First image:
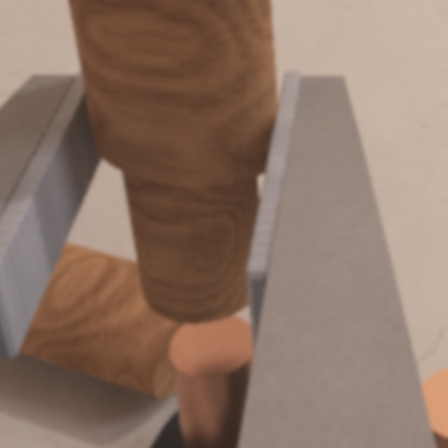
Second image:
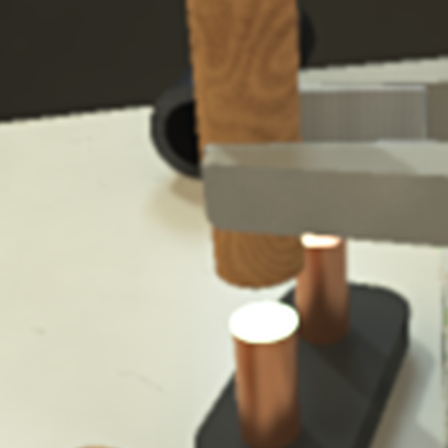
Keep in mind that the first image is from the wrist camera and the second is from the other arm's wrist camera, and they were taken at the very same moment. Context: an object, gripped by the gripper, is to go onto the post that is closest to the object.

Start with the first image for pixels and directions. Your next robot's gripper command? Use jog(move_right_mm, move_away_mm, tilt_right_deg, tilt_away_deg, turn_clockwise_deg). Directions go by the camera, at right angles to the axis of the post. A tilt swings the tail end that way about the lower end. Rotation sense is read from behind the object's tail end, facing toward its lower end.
jog(0.0, 0.0, 0, 0, 0)
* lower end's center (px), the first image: [204, 280]
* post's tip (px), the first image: [213, 344]
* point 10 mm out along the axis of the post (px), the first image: [206, 293]
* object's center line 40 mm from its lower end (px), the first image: [172, 28]
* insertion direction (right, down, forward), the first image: [-0.02, 0.86, 0.51]
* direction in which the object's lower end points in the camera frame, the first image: [-0.02, 0.86, 0.51]
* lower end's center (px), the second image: [260, 266]
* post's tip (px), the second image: [263, 321]
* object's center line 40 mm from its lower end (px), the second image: [247, 63]
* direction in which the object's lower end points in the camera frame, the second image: [-0.01, 0.89, 0.46]
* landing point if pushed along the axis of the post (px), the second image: [263, 321]
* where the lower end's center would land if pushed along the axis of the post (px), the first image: [213, 344]
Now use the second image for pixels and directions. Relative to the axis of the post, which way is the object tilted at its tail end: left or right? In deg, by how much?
0 deg
